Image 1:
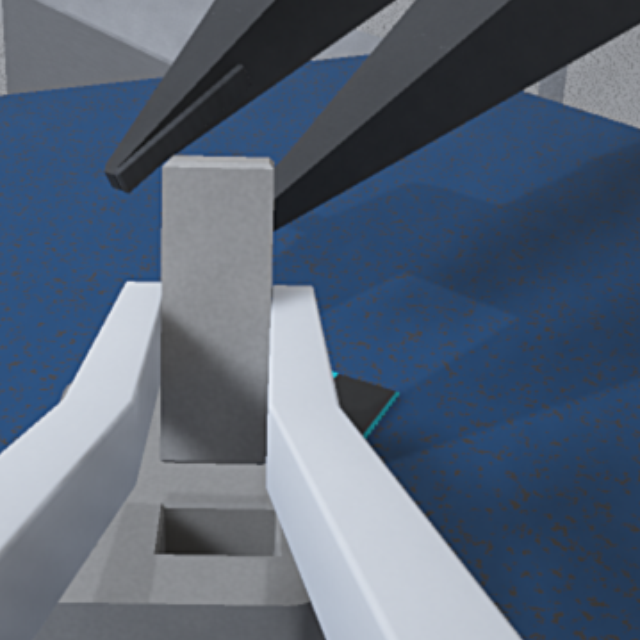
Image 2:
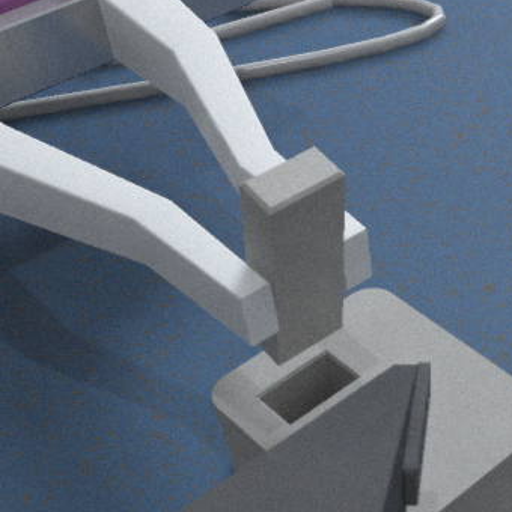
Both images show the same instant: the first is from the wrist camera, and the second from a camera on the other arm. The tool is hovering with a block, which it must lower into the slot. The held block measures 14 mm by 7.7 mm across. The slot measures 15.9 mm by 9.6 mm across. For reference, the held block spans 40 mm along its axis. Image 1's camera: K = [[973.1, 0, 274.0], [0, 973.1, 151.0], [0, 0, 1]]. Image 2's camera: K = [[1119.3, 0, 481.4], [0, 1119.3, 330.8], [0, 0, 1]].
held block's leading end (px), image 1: (215, 453)
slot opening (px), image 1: (219, 528)
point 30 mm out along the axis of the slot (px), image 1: (223, 335)
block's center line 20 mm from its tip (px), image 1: (217, 307)
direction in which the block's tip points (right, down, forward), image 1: [-0.02, 0.99, 0.10]
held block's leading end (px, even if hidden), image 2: (298, 335)
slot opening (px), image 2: (308, 386)
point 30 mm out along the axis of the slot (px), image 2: (279, 263)
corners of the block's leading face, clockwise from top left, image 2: (257, 341), (315, 306), (337, 329), (279, 364)
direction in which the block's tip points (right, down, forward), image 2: [-0.11, 0.60, 0.79]
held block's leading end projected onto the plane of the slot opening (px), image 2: (309, 383)
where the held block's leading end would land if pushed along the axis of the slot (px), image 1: (214, 531)

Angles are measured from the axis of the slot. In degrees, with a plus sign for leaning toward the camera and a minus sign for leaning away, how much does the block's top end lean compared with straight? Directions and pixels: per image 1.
-13°

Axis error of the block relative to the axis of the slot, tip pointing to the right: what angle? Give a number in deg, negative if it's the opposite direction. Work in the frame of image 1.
0
